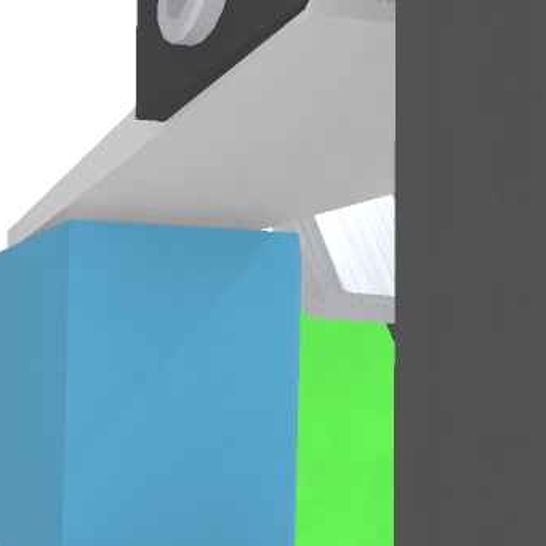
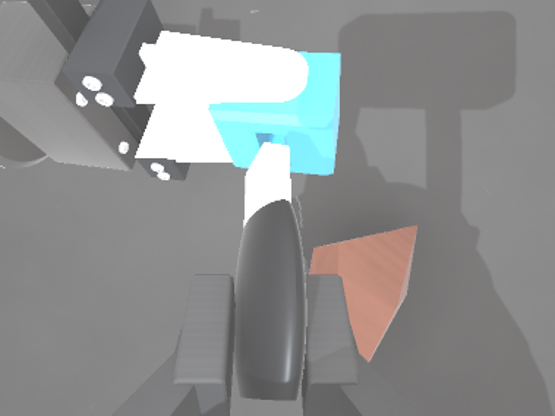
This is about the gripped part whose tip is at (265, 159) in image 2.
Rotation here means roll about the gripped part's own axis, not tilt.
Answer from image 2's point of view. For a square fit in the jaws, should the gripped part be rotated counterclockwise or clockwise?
counterclockwise
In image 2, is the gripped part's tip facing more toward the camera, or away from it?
away
